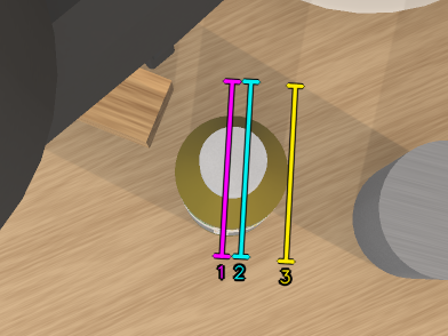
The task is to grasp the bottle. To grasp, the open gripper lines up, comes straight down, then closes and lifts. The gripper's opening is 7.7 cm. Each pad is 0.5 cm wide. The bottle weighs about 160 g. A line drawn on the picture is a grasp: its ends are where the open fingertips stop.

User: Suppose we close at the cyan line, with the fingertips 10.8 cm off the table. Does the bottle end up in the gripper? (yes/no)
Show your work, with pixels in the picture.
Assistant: Open fingertips: (240, 256) and (251, 81)
Way in: clear.
The fingers overlap it by 2.1 cm from their tips.
Width at the pads: 2.6 cm
Once gripped, the pads press on it about 10° from head-on.
Weight: about 160 g
Center of mass: (230, 180), 0.6 cm horizontally from the middle of where it's gripped
The pads can hold that.
Answer: yes
